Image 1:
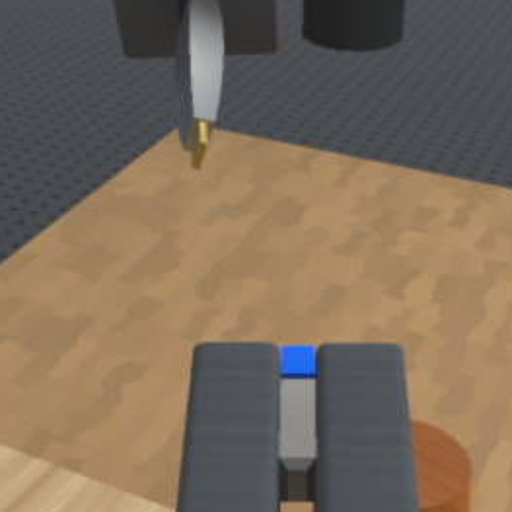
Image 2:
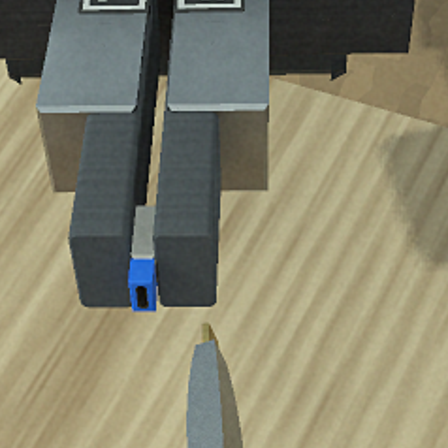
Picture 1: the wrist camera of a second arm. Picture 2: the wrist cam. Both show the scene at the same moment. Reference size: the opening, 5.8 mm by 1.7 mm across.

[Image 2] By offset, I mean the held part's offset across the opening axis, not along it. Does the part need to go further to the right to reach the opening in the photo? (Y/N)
N
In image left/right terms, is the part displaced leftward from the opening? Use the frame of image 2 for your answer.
No
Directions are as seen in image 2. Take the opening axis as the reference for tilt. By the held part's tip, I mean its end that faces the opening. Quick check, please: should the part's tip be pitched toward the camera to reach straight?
Yes
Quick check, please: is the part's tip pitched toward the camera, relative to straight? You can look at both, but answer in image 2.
No
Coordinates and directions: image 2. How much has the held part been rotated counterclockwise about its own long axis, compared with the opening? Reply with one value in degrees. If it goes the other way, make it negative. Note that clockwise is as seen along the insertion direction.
17.9
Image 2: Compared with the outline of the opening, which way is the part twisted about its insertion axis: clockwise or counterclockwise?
It's twisted counterclockwise.
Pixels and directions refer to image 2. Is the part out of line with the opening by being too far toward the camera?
Yes
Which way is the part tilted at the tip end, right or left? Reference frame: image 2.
Left
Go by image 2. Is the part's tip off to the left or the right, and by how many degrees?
The left, 3.7°
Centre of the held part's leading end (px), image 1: [199, 156]
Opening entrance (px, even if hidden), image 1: [298, 366]
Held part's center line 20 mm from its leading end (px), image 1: [198, 87]
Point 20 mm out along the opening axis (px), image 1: [298, 283]
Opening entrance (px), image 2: [142, 297]
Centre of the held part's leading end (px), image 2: [210, 333]
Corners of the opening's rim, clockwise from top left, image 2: [136, 287], [145, 287], [147, 307], [139, 307]
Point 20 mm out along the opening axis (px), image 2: [135, 371]
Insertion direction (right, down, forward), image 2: [0.04, -0.83, 0.56]
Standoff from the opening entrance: 27.8 mm
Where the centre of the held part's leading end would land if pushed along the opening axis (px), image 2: [215, 225]
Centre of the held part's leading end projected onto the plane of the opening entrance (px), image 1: [186, 263]
